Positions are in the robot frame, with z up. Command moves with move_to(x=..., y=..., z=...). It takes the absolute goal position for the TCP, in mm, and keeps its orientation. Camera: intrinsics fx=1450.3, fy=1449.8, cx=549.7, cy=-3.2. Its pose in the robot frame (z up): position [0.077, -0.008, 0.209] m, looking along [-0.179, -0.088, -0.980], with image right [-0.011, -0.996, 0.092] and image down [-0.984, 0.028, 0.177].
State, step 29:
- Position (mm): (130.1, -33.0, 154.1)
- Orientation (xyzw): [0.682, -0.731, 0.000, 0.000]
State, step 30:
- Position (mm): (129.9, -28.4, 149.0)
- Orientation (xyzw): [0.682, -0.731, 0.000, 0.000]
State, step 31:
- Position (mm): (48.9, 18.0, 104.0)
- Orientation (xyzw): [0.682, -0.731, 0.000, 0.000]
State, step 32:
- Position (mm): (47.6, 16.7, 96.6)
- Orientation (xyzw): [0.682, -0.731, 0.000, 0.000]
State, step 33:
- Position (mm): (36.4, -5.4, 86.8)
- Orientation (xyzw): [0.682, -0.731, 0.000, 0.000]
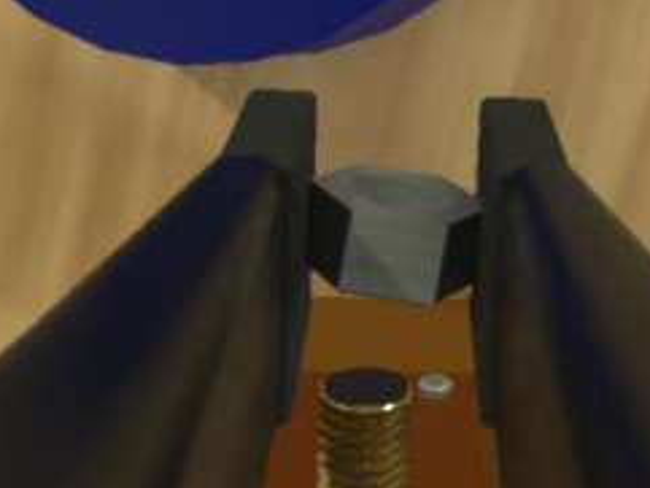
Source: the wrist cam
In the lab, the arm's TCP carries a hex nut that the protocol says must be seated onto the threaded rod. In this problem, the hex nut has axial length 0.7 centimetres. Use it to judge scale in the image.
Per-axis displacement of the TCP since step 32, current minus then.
(-11.2, -22.1, -9.8)
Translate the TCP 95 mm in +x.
move_to(x=131.4, y=-5.4, z=86.8)
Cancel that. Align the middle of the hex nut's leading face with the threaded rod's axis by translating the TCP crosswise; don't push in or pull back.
move_to(x=36.5, y=-4.1, z=84.2)
